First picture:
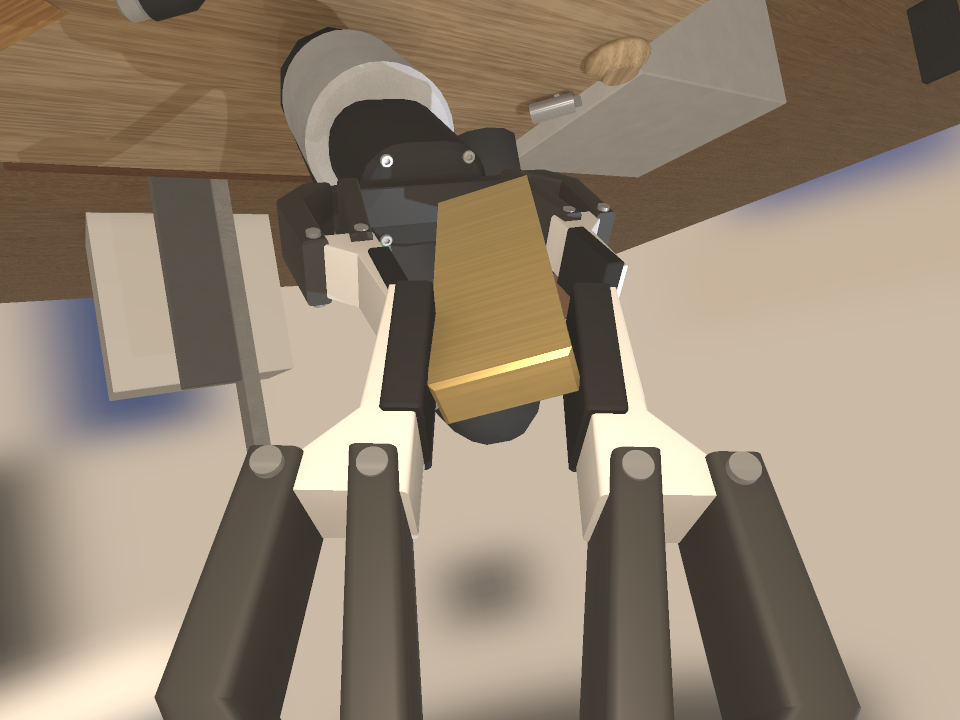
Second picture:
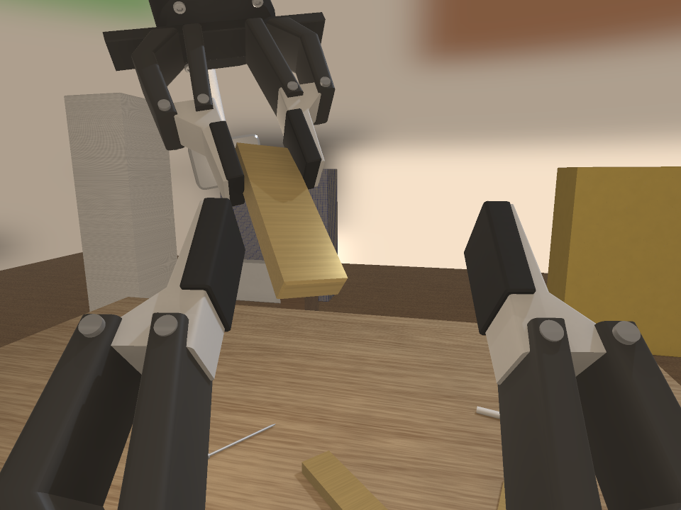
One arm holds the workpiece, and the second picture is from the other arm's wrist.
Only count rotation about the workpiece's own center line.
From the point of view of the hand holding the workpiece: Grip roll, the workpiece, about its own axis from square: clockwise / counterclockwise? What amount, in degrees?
18° counterclockwise
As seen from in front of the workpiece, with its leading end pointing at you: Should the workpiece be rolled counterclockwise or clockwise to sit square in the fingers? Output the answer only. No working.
Counterclockwise
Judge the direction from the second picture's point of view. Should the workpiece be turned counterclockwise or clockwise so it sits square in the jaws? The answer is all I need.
Counterclockwise
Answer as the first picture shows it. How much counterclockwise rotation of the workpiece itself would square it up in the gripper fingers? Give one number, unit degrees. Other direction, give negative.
-18
